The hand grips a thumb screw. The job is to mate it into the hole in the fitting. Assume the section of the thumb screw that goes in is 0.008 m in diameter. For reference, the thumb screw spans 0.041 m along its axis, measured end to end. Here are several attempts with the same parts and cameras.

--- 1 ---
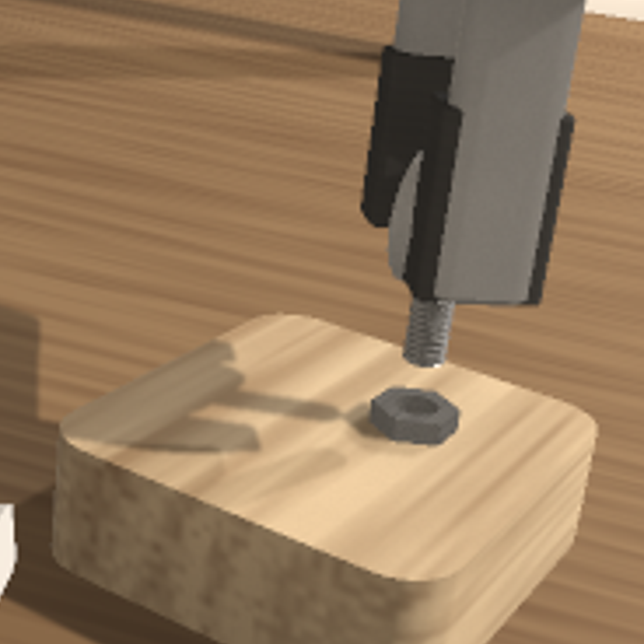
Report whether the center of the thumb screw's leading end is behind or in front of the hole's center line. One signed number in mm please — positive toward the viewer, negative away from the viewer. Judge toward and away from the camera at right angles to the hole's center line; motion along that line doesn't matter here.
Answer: 0.0
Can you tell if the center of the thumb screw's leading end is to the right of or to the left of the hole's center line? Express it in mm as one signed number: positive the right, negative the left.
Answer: 0.0
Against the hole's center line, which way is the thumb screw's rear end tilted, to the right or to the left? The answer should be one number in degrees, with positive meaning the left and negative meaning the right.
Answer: 0
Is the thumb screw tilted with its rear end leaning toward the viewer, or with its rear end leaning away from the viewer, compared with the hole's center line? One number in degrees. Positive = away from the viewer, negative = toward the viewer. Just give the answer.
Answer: 0
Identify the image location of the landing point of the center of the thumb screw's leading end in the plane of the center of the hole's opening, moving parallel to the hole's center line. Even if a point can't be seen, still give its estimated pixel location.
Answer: [416, 404]

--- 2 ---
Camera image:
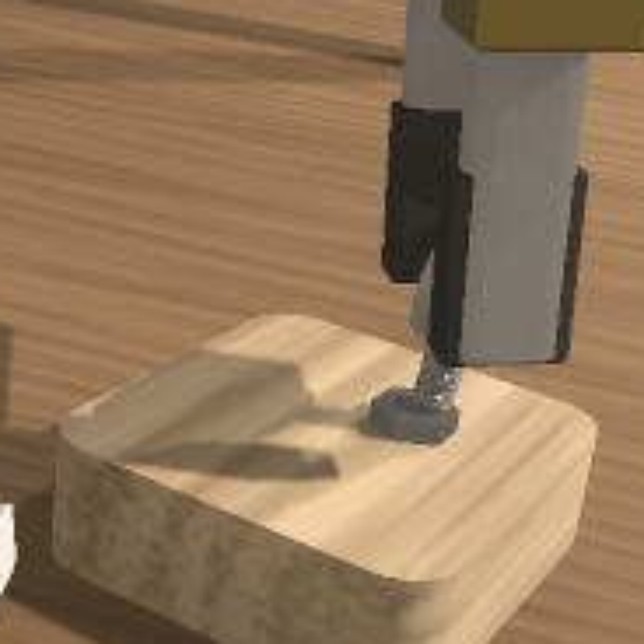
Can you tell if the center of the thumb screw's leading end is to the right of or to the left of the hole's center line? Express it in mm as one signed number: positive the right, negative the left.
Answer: 2.8
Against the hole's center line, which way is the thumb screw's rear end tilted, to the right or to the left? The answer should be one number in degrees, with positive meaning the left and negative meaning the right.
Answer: -6
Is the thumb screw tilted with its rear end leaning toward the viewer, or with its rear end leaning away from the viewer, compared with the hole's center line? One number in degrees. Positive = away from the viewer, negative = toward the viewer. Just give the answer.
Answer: -8
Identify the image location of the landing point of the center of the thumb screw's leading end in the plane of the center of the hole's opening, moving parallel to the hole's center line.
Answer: [431, 407]

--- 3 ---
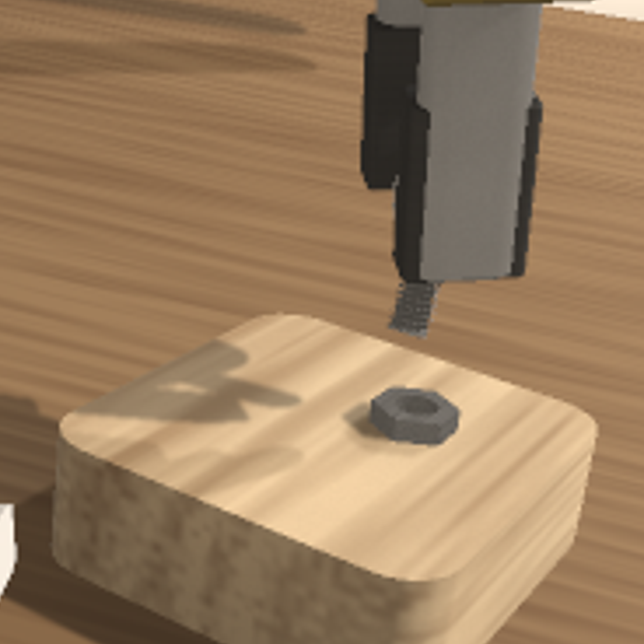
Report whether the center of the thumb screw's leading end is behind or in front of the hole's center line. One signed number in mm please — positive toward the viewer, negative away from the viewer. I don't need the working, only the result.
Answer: -2.1
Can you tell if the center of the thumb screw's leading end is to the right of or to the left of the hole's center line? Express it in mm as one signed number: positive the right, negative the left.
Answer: -3.8
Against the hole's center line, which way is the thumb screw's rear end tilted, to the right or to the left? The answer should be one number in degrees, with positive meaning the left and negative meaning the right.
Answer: -7
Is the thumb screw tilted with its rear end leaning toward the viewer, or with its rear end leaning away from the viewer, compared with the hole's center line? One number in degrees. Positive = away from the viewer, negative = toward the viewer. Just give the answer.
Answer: 17
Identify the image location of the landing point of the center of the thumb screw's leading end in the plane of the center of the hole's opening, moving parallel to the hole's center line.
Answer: [396, 396]

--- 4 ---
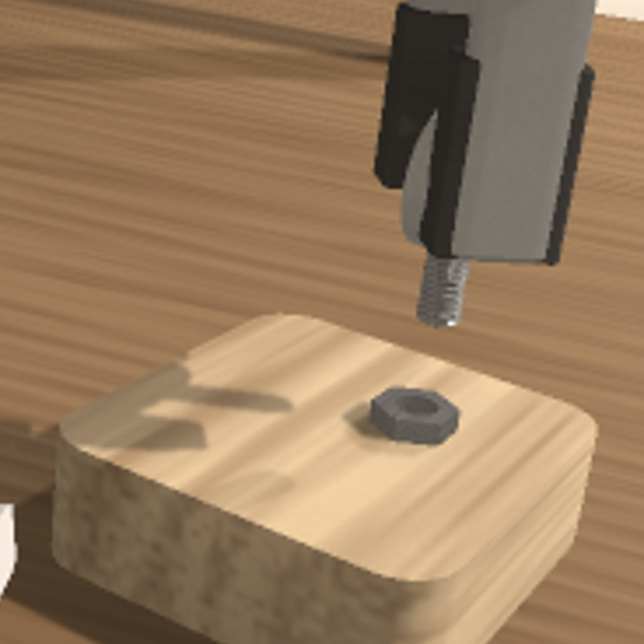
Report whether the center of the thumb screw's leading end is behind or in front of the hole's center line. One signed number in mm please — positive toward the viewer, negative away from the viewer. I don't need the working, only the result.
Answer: -0.4
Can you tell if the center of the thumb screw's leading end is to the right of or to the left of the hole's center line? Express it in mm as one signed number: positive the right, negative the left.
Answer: 1.3
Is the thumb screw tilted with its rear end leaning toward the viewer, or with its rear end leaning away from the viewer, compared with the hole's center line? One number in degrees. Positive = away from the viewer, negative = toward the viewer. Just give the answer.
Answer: -5
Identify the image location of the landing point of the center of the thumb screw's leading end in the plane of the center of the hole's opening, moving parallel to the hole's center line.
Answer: [423, 405]
